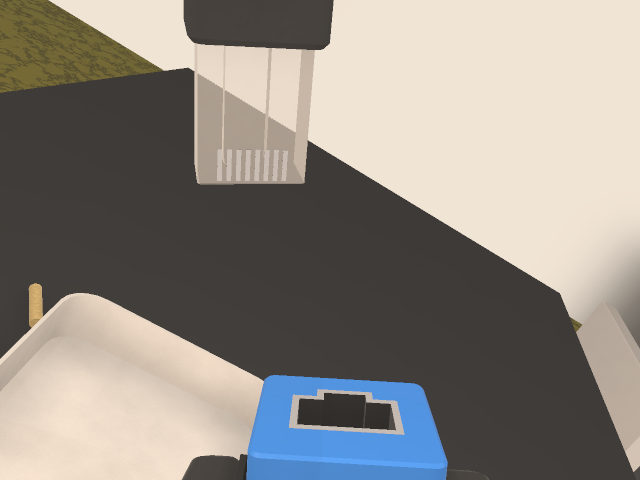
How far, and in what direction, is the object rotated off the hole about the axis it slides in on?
14 degrees counterclockwise

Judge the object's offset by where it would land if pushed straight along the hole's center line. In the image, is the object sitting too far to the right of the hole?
No

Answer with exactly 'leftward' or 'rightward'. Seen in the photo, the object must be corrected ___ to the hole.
rightward

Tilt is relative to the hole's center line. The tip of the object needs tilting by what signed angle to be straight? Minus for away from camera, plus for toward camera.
+14°

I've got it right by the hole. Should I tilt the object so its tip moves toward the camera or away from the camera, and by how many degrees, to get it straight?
Tip toward the camera, 14°

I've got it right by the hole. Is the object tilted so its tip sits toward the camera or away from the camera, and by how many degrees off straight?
Tip away from the camera, 14°

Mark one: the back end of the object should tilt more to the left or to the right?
left

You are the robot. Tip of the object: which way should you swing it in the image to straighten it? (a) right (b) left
a

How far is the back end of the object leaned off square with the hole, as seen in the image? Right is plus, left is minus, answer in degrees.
2°

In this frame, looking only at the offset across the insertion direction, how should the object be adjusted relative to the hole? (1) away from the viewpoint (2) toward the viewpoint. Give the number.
1
